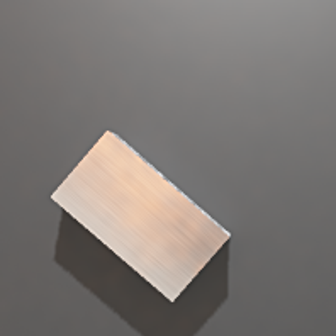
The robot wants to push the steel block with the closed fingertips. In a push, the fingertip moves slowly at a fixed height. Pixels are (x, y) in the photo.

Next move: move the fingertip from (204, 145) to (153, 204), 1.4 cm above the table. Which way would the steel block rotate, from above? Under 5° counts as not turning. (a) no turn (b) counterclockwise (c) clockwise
a
